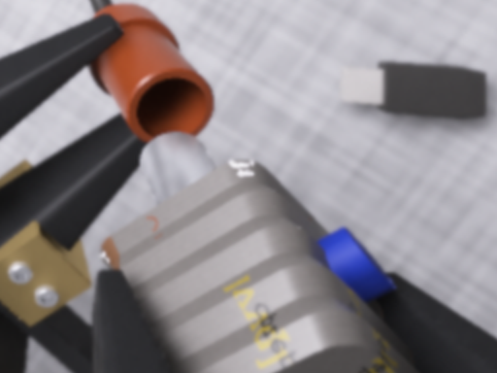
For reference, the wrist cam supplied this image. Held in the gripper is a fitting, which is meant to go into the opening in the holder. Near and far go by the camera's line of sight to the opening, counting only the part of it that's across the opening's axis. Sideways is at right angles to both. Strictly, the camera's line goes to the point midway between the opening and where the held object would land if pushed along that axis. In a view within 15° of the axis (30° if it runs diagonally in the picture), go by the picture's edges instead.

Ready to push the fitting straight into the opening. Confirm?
No. Swing the fitting's rear end 6° right and 5° toward the camera, pivoting on its tip. Shift the fitting 4 mm right and 2 mm toward the camera. Then push it straight in.
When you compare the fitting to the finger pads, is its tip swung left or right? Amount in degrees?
right, 2°
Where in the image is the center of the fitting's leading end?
(172, 156)
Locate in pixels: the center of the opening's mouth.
(171, 109)
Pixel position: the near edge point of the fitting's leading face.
(157, 136)
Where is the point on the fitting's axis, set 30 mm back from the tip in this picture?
(252, 326)
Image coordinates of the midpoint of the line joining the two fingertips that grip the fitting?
(240, 289)
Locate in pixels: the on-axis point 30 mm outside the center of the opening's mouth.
(258, 226)
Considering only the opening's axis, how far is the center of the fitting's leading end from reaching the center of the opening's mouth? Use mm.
8 mm
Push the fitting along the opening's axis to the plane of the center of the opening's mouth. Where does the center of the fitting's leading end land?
(156, 132)
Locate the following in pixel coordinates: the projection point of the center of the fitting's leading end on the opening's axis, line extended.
(188, 132)
